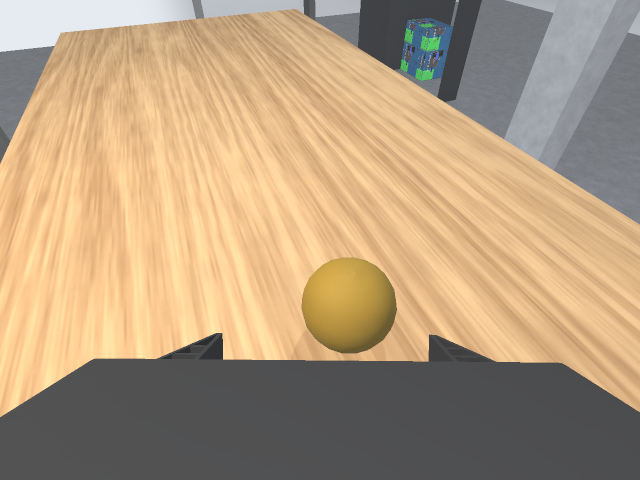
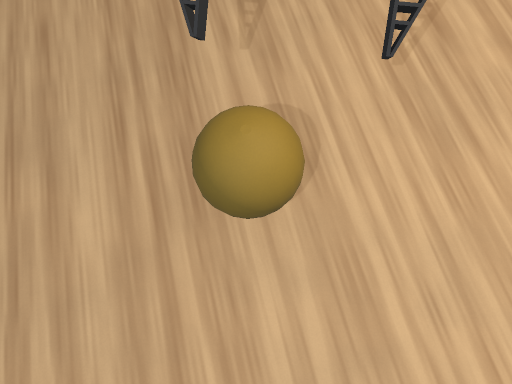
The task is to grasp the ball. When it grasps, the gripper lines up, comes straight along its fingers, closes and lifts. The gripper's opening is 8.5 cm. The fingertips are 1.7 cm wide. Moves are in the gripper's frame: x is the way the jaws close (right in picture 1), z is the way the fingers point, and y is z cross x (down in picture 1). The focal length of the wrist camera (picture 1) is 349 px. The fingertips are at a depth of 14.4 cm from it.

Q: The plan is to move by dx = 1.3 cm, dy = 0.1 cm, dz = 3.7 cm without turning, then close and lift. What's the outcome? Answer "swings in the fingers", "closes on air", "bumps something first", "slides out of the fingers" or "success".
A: slides out of the fingers

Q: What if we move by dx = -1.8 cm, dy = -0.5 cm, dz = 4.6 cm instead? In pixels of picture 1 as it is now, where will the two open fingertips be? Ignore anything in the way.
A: [214, 310] and [370, 311]

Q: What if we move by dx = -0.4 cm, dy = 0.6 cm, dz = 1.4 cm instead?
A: [224, 353] and [411, 354]

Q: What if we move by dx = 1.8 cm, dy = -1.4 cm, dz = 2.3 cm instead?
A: [274, 304] and [454, 305]

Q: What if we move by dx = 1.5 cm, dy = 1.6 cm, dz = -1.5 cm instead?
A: [252, 410] and [480, 413]

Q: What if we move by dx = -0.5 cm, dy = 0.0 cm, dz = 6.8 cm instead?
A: [247, 307] and [386, 308]

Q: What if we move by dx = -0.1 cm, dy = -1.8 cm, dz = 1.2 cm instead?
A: [227, 303] and [418, 304]
